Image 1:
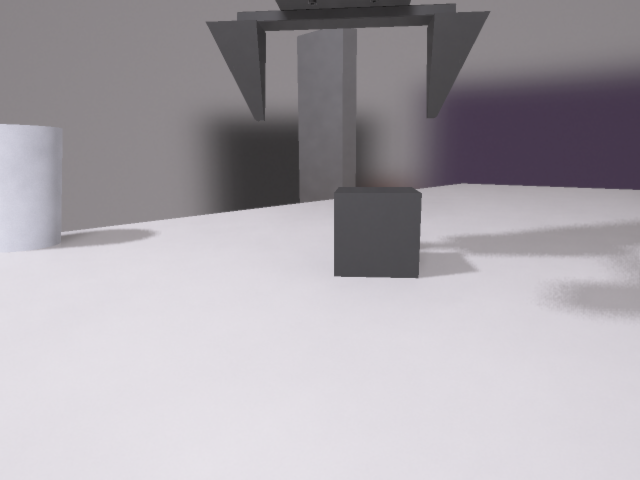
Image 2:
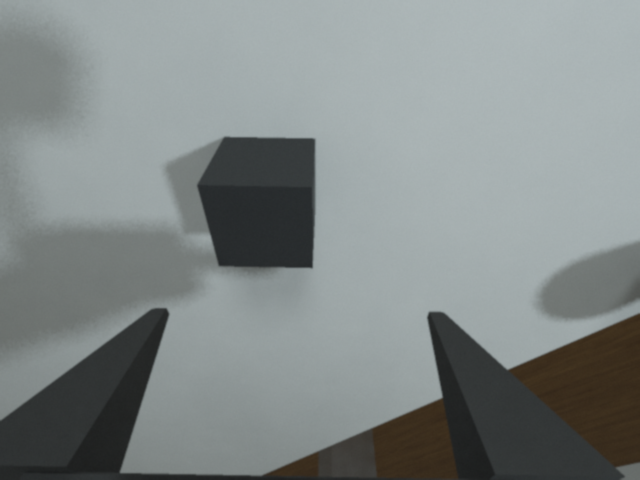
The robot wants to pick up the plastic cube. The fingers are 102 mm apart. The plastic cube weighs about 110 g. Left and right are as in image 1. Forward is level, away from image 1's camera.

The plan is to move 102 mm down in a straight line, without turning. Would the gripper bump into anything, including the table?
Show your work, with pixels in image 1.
Path of the gripper's tip: [344, 119] to [343, 275]
Height above the table: 94 mm to -8 mm
After 94 mm, a finger hits the table at [261, 264].
Answer: Yes
